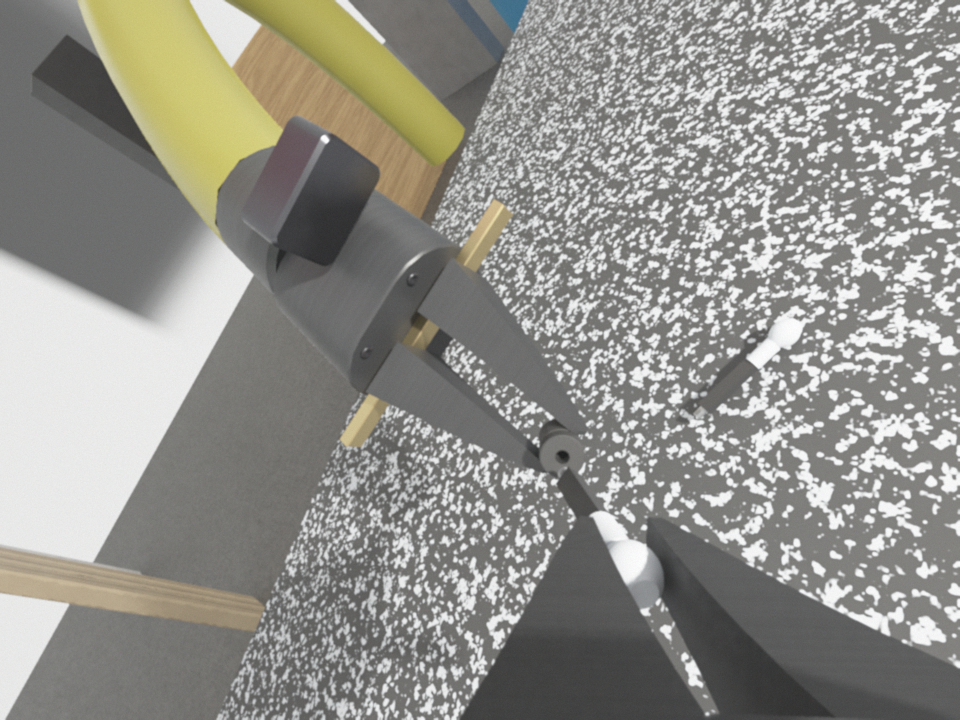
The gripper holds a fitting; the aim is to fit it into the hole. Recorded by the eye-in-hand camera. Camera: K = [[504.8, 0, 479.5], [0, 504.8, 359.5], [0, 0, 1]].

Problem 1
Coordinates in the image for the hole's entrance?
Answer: (562, 457)

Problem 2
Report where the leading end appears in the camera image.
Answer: (564, 473)

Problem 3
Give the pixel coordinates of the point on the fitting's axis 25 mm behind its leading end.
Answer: (586, 507)

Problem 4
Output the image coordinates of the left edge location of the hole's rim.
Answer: (555, 458)

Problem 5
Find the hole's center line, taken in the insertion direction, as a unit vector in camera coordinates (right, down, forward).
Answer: [0.10, -0.12, 0.99]

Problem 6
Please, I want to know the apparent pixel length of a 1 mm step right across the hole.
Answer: 3.2

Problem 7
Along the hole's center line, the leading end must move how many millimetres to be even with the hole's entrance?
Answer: 7 mm

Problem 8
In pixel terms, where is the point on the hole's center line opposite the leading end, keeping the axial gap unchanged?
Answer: (563, 464)

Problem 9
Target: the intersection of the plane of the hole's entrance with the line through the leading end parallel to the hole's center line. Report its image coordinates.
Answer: (563, 466)

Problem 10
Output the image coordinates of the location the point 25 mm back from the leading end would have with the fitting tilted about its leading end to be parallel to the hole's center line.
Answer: (570, 507)

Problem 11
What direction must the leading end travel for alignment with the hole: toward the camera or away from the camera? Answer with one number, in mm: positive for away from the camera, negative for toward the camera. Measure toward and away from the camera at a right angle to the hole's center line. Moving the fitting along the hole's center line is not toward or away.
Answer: -3

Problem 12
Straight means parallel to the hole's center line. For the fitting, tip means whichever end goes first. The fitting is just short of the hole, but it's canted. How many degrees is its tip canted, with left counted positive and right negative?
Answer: +9°

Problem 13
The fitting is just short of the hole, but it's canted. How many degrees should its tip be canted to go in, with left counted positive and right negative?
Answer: -9°

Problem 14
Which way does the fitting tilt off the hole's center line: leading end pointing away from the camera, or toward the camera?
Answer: toward

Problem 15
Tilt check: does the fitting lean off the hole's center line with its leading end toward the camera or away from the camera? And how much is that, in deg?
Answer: 2 degrees toward

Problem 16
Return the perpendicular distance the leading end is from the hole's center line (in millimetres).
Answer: 3
